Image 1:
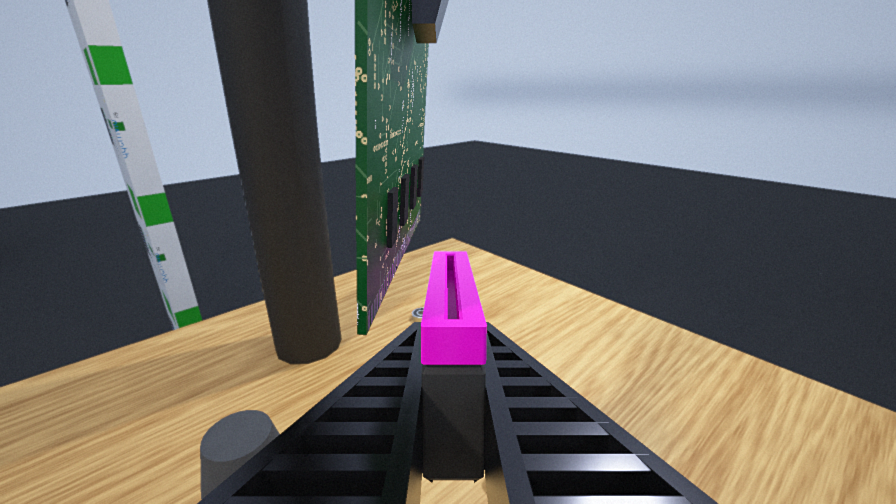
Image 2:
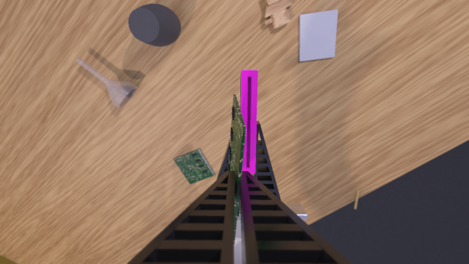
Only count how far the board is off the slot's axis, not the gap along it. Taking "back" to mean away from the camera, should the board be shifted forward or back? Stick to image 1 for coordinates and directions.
back
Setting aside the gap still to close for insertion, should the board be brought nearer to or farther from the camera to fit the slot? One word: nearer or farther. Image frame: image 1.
farther
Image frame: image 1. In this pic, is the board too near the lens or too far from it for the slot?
Too near
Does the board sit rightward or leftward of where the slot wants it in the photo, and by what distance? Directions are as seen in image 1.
Leftward, 13.3 mm
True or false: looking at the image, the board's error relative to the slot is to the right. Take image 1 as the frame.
False
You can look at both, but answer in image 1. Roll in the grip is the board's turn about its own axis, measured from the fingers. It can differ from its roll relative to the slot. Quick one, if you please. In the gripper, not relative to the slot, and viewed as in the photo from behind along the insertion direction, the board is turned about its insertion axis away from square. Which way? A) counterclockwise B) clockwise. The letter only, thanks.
B
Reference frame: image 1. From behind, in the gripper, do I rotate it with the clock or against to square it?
against
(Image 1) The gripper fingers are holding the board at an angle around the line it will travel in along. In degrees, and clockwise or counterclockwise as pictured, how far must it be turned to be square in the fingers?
4 degrees, counterclockwise
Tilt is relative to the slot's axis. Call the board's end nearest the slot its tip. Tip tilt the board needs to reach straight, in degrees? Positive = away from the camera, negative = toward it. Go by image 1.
-11°
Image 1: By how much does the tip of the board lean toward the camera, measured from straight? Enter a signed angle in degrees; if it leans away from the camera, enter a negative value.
-11°
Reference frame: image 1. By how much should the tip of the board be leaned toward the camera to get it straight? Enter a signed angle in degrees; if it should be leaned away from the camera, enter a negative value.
11°
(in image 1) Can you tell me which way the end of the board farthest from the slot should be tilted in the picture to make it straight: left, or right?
Left
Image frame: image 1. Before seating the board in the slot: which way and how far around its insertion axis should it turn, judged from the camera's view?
counterclockwise 3°
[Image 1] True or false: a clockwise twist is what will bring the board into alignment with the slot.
False
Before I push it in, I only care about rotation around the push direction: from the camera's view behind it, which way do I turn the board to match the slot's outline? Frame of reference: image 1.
Counterclockwise
